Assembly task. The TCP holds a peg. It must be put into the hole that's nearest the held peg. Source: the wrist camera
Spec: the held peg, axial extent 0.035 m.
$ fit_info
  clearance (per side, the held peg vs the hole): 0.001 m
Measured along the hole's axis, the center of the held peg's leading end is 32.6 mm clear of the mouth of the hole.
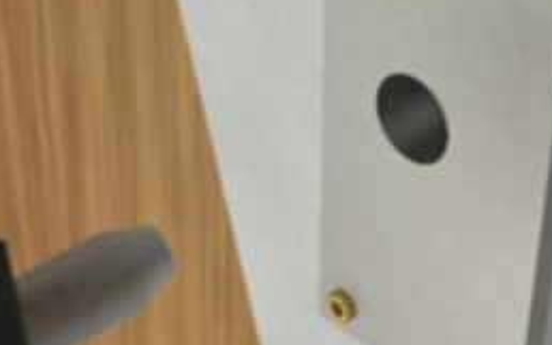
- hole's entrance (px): (411, 119)
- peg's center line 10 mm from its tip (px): (64, 301)

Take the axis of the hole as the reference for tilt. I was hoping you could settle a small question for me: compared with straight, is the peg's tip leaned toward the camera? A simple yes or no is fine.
Yes

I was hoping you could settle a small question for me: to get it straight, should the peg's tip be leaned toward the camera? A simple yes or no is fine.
No
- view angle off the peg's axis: 80°
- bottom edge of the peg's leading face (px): (175, 269)
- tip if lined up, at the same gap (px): (150, 260)
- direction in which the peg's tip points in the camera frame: [0.87, -0.48, 0.08]
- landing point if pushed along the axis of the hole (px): (428, 103)

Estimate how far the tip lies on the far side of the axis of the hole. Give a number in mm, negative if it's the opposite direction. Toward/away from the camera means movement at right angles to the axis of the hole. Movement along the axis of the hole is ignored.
-3.4

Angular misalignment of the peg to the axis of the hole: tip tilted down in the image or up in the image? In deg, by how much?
0°
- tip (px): (163, 247)
